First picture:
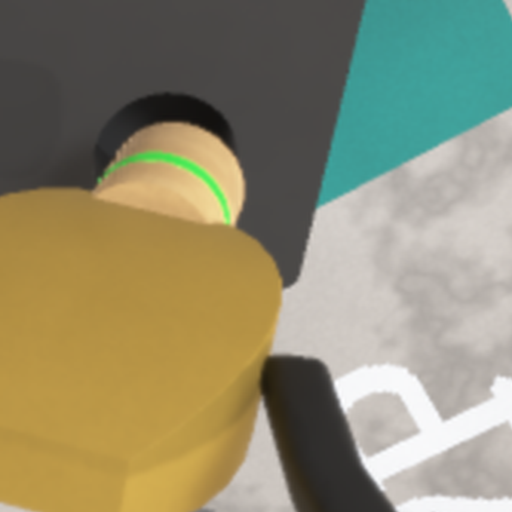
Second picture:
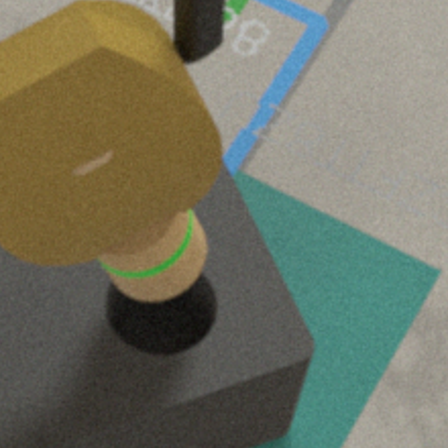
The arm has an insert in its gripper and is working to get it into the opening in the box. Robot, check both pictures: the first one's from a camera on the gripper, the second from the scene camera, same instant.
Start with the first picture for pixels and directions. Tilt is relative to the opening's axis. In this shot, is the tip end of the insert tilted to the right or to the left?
It's tilted to the right.

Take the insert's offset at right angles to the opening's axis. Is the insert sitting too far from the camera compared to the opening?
No

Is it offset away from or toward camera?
Toward

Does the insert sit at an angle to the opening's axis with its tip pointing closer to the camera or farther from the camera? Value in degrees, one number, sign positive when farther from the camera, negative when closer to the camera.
+8

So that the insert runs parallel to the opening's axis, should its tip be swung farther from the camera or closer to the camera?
closer
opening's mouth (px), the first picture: (165, 159)
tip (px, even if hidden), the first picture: (177, 183)
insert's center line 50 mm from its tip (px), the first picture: (63, 404)
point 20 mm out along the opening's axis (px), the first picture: (185, 240)
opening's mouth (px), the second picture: (161, 305)
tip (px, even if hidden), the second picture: (157, 254)
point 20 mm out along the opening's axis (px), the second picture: (169, 239)
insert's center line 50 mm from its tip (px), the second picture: (58, 97)
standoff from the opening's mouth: 11.4 mm
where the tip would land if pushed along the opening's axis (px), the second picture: (153, 291)
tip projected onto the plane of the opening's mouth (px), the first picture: (166, 139)
